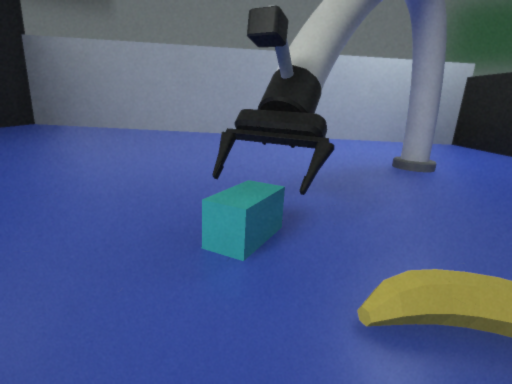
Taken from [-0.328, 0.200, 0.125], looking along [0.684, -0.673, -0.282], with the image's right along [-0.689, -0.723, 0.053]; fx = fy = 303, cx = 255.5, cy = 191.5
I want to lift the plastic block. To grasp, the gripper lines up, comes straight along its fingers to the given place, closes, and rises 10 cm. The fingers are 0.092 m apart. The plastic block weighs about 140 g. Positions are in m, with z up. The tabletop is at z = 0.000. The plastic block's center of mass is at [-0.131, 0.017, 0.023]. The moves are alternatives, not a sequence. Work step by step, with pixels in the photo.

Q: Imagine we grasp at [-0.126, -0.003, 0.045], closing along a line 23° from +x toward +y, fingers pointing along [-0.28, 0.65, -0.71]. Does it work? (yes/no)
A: Open fingertips: [218, 180] and [304, 195]
Their height above the table: 0.045 m
Way in: clear.
The fingers overlap it by 0.003 m from their tips.
Width at the pads: 0.042 m
Once gripped, the pads press on it about 5° from head-on.
Weight: about 140 g
Center of mass: [246, 215]
The pads can hold that.
Answer: yes

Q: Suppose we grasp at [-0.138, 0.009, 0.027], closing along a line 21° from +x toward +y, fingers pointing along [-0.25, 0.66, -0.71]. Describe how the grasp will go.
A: Open fingertips: [215, 201] and [304, 220]
Their height above the table: 0.027 m
Way in: clear.
The fingers overlap it by 0.029 m from their tips.
Width at the pads: 0.042 m
Once gripped, the pads press on it head-on.
Weight: about 140 g
Center of mass: [246, 215]
The pads can hold that.
Answer: It's held firmly, and lifts cleanly.

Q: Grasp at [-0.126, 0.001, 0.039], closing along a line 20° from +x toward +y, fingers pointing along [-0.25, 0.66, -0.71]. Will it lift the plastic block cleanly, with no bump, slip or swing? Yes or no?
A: Open fingertips: [216, 187] and [300, 203]
Their height above the table: 0.039 m
Way in: clear.
The fingers overlap it by 0.013 m from their tips.
Width at the pads: 0.041 m
Once gripped, the pads press on it head-on.
Weight: about 140 g
Center of mass: [246, 215]
The pads can hold that.
Answer: Yes

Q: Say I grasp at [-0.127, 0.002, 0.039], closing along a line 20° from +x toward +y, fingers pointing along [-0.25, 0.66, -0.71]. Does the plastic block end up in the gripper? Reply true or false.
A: Open fingertips: [215, 187] and [300, 204]
Their height above the table: 0.039 m
Way in: clear.
The fingers overlap it by 0.013 m from their tips.
Width at the pads: 0.041 m
Once gripped, the pads press on it head-on.
Weight: about 140 g
Center of mass: [246, 215]
The pads can hold that.
Answer: true

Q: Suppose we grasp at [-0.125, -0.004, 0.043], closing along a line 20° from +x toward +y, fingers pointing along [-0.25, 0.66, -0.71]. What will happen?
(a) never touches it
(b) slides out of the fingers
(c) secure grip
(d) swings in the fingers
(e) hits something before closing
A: Open fingertips: [219, 182] and [303, 198]
Their height above the table: 0.043 m
Way in: clear.
The fingers overlap it by 0.007 m from their tips.
Width at the pads: 0.041 m
Once gripped, the pads press on it head-on.
Weight: about 140 g
Center of mass: [246, 215]
The pads can hold that.
Answer: c
